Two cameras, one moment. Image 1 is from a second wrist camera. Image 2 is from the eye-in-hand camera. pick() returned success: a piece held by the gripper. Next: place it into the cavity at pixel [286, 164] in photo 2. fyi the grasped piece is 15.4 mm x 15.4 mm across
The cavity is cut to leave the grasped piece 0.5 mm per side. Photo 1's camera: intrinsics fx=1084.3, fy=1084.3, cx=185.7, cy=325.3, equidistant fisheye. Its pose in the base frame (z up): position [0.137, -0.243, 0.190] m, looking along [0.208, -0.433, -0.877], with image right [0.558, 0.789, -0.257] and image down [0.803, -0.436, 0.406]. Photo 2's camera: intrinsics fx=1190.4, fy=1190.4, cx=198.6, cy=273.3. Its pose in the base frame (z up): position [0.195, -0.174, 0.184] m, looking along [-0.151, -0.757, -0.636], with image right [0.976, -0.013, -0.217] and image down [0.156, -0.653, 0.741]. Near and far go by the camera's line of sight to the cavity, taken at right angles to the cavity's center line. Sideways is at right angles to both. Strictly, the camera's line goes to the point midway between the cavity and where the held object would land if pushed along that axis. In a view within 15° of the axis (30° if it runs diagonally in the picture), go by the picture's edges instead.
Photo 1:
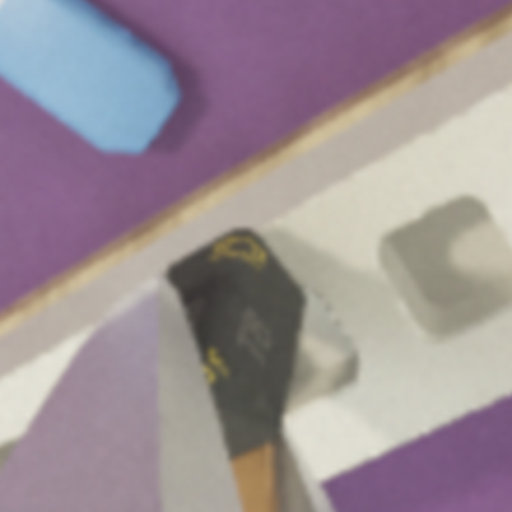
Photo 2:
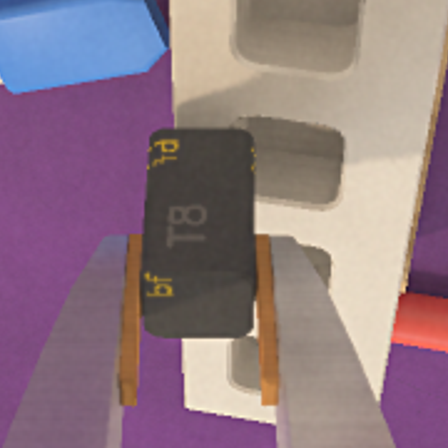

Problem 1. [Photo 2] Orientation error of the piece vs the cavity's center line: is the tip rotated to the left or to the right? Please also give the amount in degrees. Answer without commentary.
11° left
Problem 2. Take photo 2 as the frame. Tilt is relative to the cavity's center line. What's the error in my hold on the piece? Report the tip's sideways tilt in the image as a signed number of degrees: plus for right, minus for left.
-11°
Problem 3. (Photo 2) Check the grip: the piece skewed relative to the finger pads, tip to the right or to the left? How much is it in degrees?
2° right
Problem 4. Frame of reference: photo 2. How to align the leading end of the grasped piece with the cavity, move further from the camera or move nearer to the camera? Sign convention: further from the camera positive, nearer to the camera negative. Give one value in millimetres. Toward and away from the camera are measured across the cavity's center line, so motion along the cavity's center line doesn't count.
-2.4
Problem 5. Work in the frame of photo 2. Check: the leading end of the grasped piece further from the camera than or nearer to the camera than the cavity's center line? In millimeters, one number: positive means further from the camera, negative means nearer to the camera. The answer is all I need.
2.4
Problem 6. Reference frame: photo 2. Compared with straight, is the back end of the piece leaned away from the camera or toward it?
Away from the camera
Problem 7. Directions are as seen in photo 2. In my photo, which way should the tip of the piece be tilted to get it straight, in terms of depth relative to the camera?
Away from the camera
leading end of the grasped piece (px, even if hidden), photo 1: (236, 286)
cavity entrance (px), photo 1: (289, 354)
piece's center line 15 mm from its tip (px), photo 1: (216, 353)
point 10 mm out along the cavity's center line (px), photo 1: (275, 387)
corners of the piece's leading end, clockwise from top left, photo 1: (162, 270), (247, 222), (310, 302), (225, 345)
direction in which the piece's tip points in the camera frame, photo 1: [0.20, -0.58, 0.79]
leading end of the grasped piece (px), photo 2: (202, 161)
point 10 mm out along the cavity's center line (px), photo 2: (275, 211)
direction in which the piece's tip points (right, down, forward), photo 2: [0.03, -0.80, 0.60]
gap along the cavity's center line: 1.9 mm
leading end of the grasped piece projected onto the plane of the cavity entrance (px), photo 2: (205, 153)
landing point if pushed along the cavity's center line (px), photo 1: (239, 281)
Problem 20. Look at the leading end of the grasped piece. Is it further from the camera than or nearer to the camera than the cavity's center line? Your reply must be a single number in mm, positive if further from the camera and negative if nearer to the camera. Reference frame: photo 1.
-6.7
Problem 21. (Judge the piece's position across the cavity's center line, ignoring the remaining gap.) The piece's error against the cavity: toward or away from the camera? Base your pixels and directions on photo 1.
Toward
